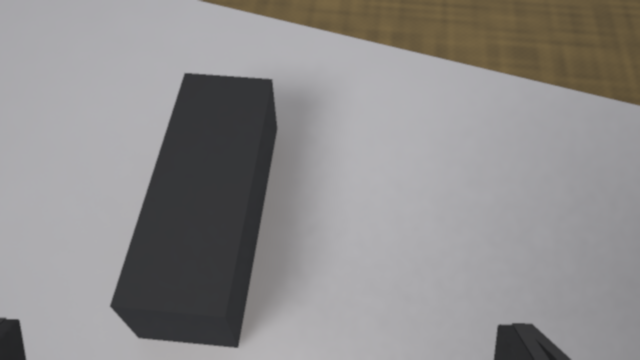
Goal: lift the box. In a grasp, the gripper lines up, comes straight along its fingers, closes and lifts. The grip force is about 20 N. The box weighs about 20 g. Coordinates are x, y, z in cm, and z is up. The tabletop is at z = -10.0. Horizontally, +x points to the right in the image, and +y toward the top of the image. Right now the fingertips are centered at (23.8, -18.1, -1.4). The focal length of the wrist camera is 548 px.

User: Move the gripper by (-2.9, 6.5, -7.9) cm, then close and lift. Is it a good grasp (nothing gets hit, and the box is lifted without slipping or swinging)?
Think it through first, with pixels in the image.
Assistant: Open fingertips: (100, 223) and (316, 225)
Their height above the table: 0.7 cm
Way in: clear.
The fingers overlap it by 3.8 cm from their tips.
Width at the pads: 3.3 cm
Once gripped, the pads press on it head-on.
Weight: about 20 g
Center of mass: (209, 200)
The pads can hold that.
Answer: Yes

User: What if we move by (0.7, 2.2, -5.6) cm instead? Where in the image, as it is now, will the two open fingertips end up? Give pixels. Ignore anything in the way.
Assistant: (170, 324) and (450, 327)

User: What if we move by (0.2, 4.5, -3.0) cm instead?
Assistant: (141, 197) and (439, 199)

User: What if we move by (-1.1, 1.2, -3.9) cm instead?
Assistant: (69, 340) and (392, 344)
